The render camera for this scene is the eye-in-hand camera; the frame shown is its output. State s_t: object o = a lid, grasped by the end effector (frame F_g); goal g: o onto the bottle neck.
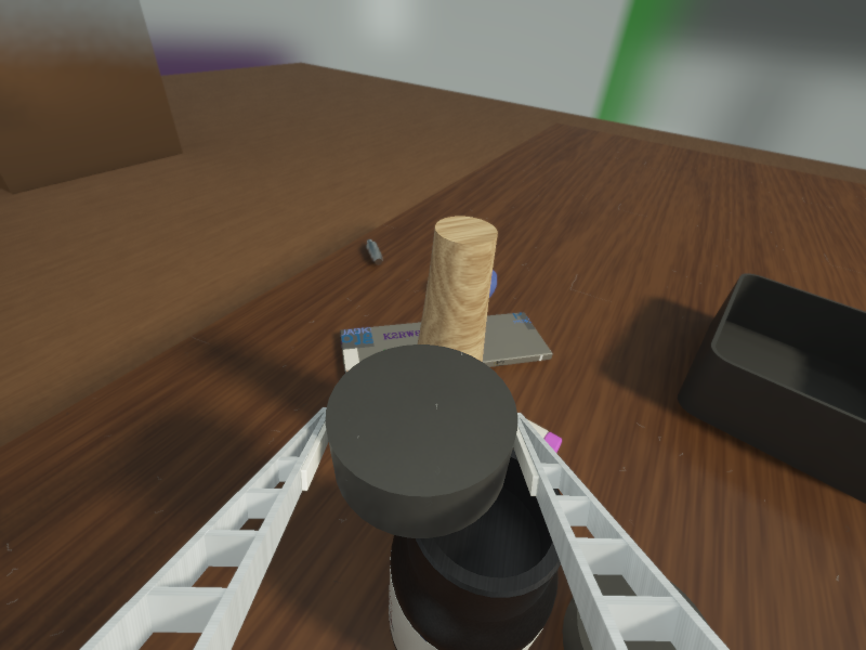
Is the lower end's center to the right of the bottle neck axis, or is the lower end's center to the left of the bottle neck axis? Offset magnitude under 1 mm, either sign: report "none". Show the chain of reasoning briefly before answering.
Lower end at (421, 451), bottle neck at (489, 505)
Gap along the axis ≈ 7.0 mm
Pushed straight on, it lands at (419, 464)
Its miss has a component of 76.2 px to the left
Scale that way ≈ 3.22 px/mm
Offset = 76.2 / 3.22 = 23.7 mm
=> Left
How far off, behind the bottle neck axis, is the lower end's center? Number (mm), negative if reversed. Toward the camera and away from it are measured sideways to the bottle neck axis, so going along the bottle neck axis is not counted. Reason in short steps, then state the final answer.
Lower end at (421, 451), bottle neck at (489, 505)
Gap along the axis ≈ 7.0 mm
Pushed straight on, it lands at (419, 464)
Its miss has a component of 23.9 px away from the viewer
Scale that way ≈ 2.9 px/mm
Offset = 23.9 / 2.9 = 8.2 mm
=> 8.2
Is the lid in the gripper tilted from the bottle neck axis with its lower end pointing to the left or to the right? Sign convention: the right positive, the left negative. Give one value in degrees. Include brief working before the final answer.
Lower end at (421, 451)
20 mm back along its center line: (422, 409)
If it were straight, that would be at (425, 410)
The difference has a component of 2.7 px to the left
At about 3.5 px/mm, that's 2.7 / 3.5 = 0.8 mm
Its upper end leans asin(0.8 / 20) = 2° that way, so its lower end points to the right
=> 2
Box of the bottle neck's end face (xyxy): [413, 441, 566, 591]
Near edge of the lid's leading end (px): (397, 536)
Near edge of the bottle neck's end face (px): (479, 589)
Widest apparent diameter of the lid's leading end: 172 px
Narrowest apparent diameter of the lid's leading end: 149 px
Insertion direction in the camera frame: [-0.08, 0.78, 0.62]
